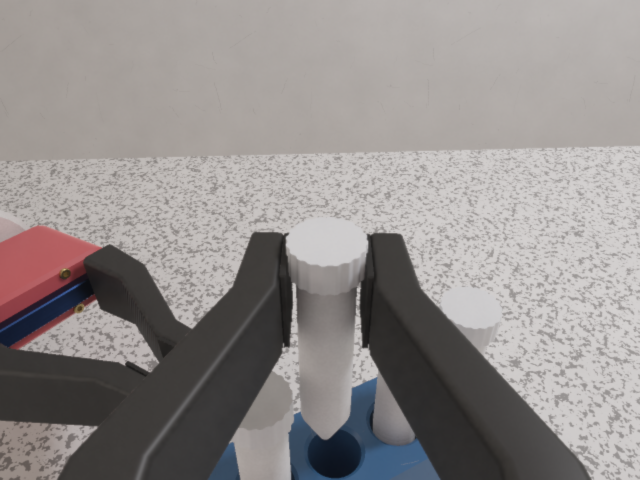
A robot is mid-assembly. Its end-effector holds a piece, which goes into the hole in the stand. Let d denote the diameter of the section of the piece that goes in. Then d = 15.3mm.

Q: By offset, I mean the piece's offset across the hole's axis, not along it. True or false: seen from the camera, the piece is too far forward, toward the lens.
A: False
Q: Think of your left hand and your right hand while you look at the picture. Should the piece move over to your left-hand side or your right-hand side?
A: It should move over to the right-hand side.
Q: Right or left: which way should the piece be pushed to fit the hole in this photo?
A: It should be pushed to the right.
